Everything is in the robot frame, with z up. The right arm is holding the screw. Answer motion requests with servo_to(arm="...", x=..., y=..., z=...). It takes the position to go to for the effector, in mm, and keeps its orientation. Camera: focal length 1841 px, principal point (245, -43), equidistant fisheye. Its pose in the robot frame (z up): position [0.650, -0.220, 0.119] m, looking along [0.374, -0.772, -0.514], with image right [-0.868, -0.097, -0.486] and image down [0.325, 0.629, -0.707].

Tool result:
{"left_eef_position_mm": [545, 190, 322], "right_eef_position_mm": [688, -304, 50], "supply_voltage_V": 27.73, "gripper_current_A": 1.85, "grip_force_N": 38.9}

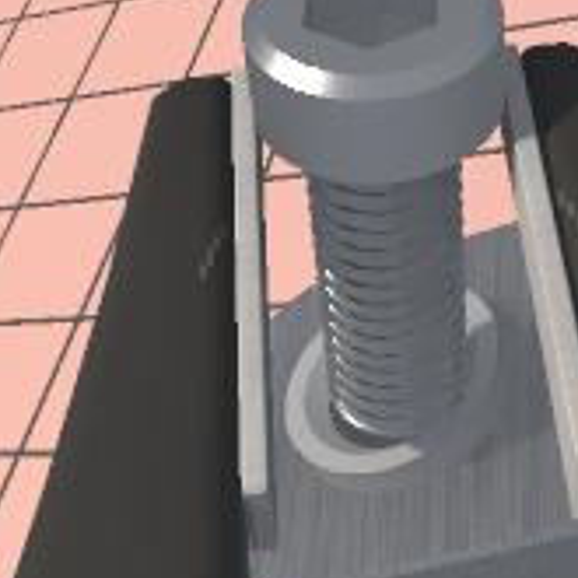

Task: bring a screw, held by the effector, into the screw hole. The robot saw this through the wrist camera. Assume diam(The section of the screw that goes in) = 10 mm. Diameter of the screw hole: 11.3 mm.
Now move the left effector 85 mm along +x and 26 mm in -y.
servo_to(arm="left", x=630, y=164, z=322)
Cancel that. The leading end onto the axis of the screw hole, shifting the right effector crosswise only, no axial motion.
servo_to(arm="right", x=690, y=-308, z=50)
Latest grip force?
38.9 N
